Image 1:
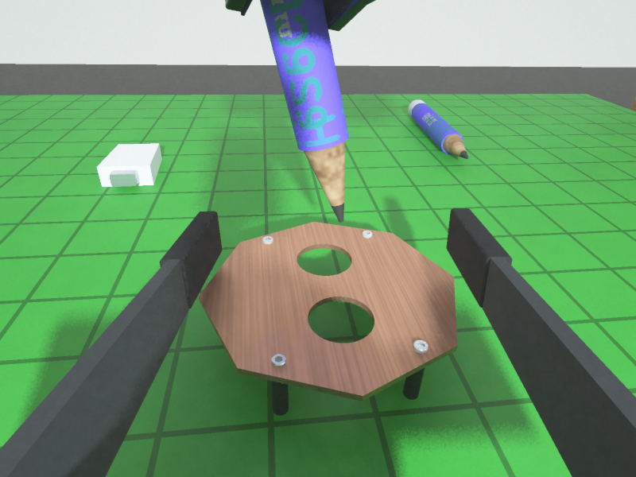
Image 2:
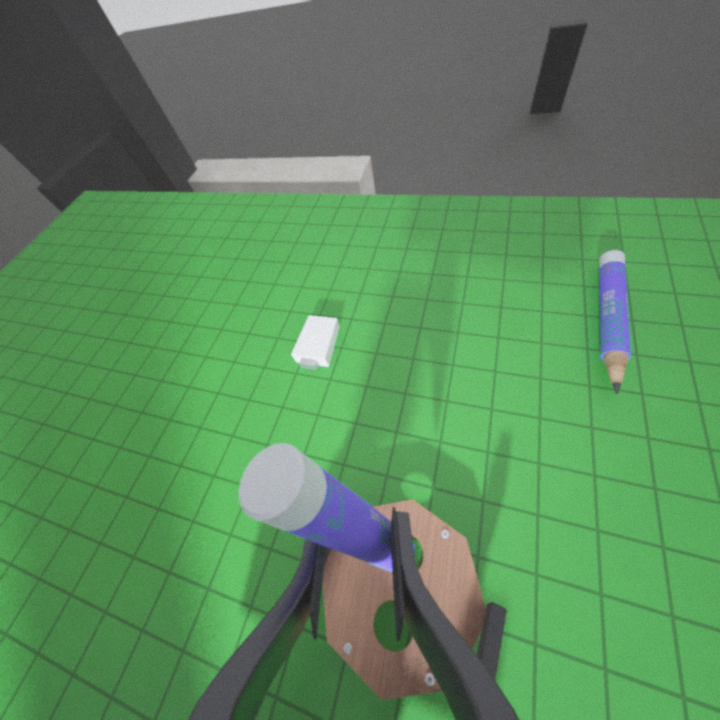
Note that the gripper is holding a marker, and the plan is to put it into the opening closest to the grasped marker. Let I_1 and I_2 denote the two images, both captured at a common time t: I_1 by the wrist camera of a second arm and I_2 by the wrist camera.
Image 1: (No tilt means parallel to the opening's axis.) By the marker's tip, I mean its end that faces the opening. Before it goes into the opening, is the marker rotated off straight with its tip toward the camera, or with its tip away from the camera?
It's rotated with its tip toward the camera.
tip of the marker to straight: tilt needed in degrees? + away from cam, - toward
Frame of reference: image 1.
+2°
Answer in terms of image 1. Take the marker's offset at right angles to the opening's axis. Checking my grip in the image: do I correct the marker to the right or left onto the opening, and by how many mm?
Left, 6 mm
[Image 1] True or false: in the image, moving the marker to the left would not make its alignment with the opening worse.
True
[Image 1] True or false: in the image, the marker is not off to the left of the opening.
True
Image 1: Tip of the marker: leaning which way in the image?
Right
